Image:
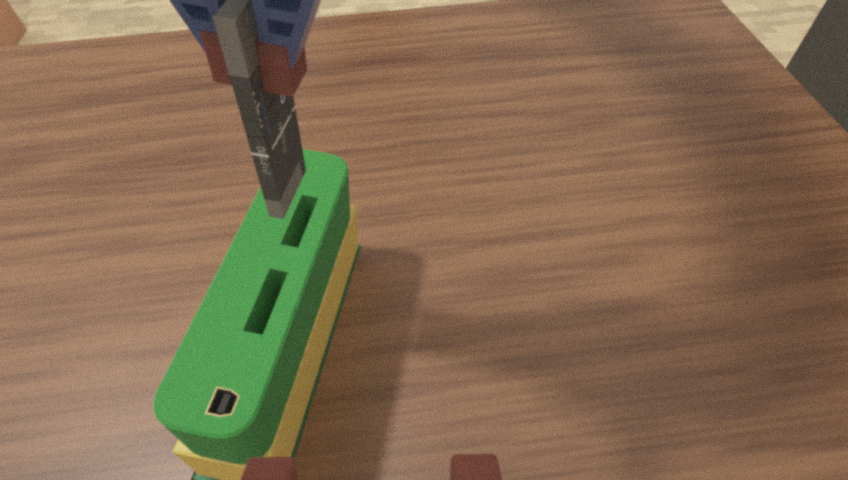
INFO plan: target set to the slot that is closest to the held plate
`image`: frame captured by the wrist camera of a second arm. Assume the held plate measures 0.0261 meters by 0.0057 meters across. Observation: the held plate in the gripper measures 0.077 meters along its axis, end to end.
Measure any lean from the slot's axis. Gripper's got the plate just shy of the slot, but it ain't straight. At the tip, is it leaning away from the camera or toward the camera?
Toward

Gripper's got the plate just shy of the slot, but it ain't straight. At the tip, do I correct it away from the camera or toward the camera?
Away

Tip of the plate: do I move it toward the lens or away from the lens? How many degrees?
Away from the lens, 2°

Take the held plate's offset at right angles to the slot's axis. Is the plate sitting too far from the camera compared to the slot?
No

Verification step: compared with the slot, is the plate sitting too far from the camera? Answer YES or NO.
NO

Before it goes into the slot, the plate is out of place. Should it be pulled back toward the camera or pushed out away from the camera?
Pushed out

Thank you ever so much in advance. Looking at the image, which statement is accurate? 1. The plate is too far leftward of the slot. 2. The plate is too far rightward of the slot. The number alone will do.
1

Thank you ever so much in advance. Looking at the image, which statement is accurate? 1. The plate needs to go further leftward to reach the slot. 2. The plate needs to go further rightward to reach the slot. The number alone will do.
2
